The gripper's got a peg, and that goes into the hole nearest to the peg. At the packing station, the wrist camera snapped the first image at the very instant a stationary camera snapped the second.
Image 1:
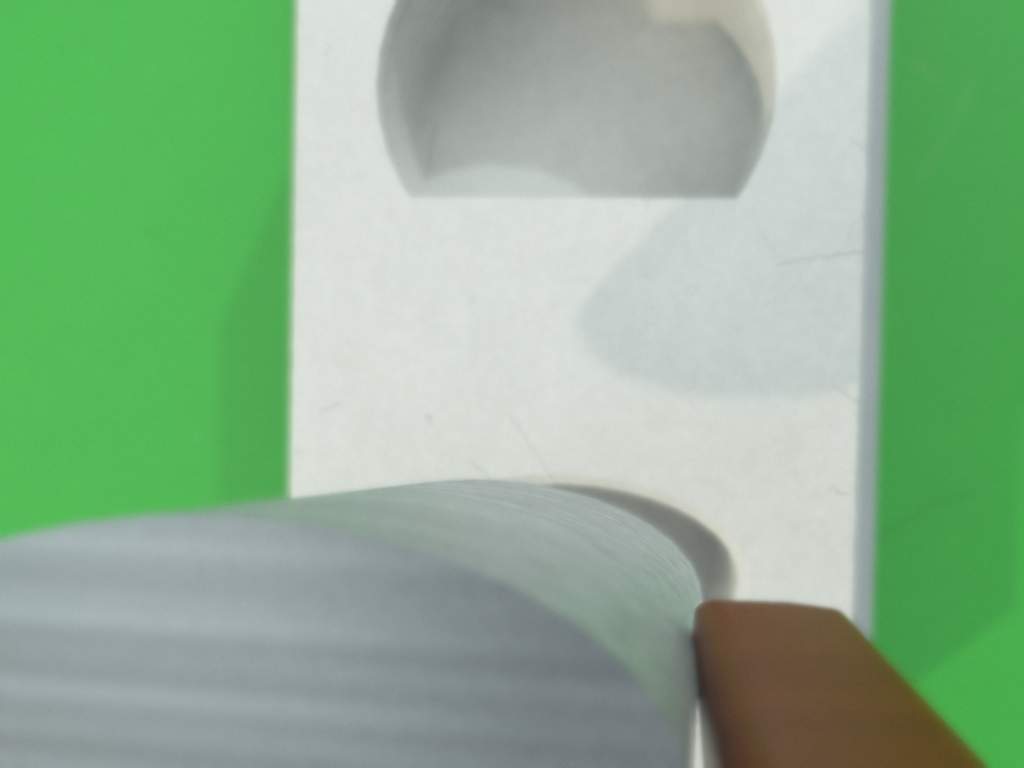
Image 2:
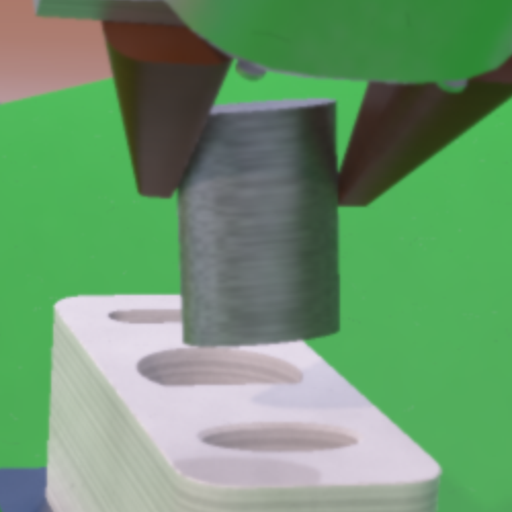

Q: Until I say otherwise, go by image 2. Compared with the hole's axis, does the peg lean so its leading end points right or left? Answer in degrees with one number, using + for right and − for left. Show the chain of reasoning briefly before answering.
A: Leading end at [261, 336]
30 mm back along its center line: [257, 177]
If it were straight, that would be at [273, 179]
The difference has a component of 16.8 px left
At about 5.47 px/mm, that's 16.8 / 5.47 = 3.1 mm
Its rear end leans asin(3.1 / 30) = 6° that way, so its leading end points right
Answer: 6
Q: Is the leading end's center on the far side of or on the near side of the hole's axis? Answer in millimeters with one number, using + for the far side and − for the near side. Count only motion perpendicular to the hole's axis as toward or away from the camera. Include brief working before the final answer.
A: Leading end at [261, 336], hole at [280, 436]
Gap along the axis ≈ 19.2 mm
Pushed straight in, it lands at [253, 432]
Its miss has a component of 2.1 px to the far side
Scale that way ≈ 1.63 px/mm
Offset = 2.1 / 1.63 = 1.3 mm
Answer: 1.3
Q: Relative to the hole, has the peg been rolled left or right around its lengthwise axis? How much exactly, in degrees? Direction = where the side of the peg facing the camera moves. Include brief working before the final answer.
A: Across its leading end, its midline runs from [184, 343] to [337, 328]
Matched to the hole, that would run from [184, 343] to [337, 328]
So it's rolled about 0°
Answer: 0°
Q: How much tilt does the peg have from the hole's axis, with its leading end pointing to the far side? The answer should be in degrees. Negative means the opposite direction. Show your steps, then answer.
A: Leading end at [261, 336]
30 mm back along its center line: [257, 177]
If it were straight, that would be at [273, 179]
The difference has a component of 1.7 px to the far side
At about 1.06 px/mm, that's 1.7 / 1.06 = 1.6 mm
Its rear end leans asin(1.6 / 30) = 3° that way, so its leading end points to the near side
Answer: -3
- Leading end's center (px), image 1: [485, 588]
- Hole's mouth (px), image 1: [562, 575]
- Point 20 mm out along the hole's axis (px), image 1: [545, 632]
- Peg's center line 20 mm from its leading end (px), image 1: [409, 635]
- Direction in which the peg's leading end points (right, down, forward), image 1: [0.19, 0.06, 0.98]
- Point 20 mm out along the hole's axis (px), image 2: [288, 335]
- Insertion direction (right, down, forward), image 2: [-0.03, 0.94, 0.33]
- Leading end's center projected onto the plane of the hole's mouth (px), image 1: [513, 541]
